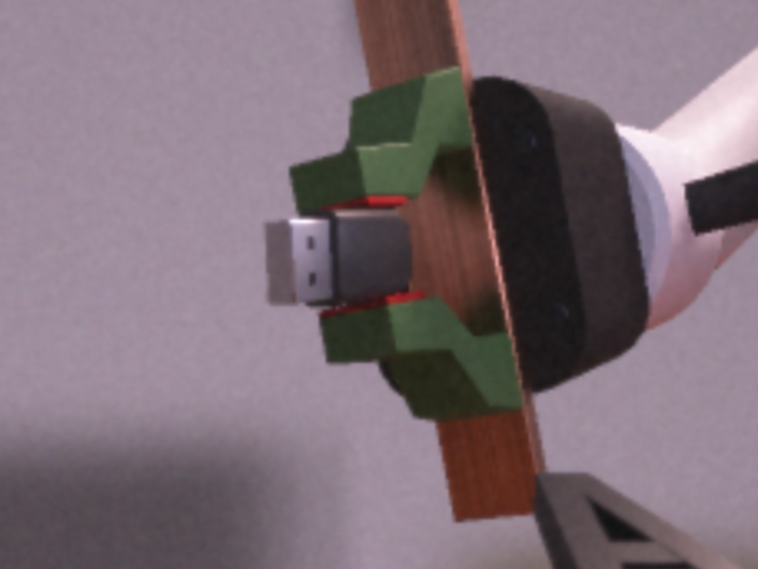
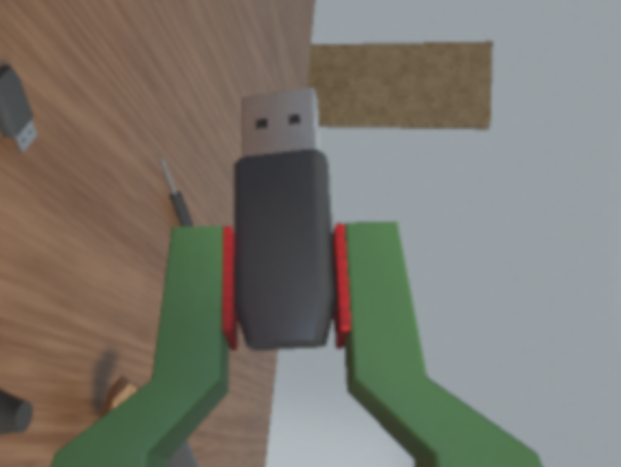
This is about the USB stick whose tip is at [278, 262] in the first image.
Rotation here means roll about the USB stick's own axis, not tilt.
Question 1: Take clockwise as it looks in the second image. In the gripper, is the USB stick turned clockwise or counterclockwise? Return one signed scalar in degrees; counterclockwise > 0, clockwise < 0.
+9.7

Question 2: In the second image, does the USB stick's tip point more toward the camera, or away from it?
away
